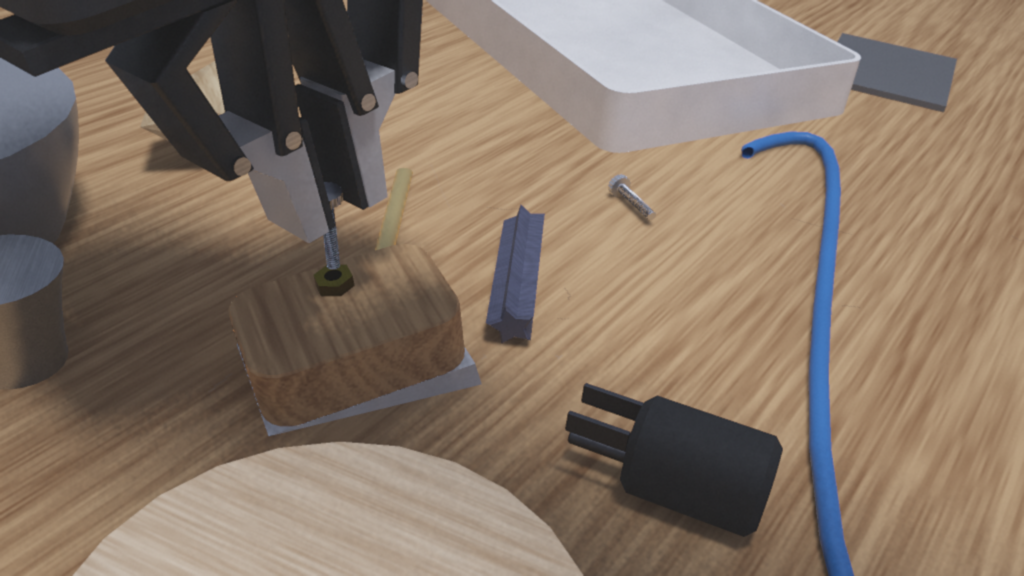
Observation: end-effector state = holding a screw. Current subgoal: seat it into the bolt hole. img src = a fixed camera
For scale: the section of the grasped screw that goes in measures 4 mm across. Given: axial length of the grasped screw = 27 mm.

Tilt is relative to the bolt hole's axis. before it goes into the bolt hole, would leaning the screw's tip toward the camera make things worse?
no
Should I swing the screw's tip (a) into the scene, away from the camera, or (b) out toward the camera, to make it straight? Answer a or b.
b
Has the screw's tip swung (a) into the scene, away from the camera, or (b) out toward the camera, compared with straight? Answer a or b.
a
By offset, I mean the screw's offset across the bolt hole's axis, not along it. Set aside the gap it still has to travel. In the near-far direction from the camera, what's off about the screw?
It's too near the camera.
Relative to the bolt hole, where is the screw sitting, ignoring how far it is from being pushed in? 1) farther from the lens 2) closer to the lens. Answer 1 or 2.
2
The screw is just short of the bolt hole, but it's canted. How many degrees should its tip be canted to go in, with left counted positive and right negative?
-4.3°
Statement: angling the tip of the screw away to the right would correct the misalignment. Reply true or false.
true
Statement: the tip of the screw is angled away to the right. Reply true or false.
false
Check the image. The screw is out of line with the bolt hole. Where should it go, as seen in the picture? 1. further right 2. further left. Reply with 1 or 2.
2
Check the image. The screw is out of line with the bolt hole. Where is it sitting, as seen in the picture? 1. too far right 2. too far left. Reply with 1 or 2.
1
